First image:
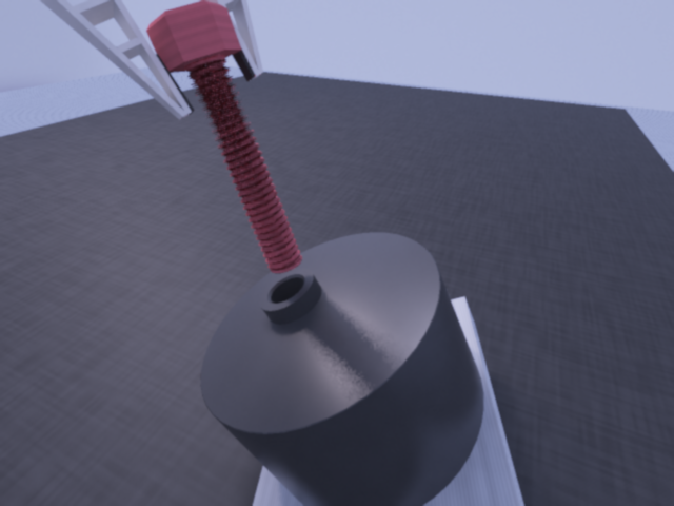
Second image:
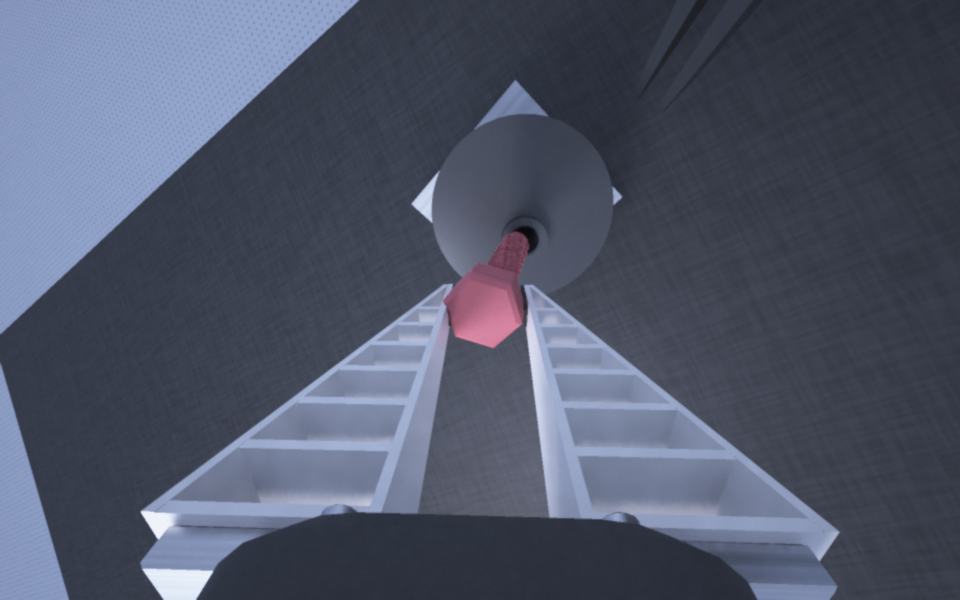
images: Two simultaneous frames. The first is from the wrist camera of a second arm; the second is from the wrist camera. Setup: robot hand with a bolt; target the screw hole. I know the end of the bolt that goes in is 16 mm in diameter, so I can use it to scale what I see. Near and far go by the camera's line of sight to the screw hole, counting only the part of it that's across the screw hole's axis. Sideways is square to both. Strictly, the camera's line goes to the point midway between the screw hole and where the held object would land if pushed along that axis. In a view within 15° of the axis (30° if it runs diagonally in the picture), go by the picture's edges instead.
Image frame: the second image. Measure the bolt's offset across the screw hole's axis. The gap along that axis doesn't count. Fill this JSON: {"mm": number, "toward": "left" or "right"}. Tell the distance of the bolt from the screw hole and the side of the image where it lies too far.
{"mm": 6.2, "toward": "left"}
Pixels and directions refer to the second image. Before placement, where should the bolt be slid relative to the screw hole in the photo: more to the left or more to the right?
It should be slid more to the right.
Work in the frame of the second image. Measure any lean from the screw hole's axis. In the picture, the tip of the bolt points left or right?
right
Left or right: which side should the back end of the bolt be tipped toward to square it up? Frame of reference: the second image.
Right
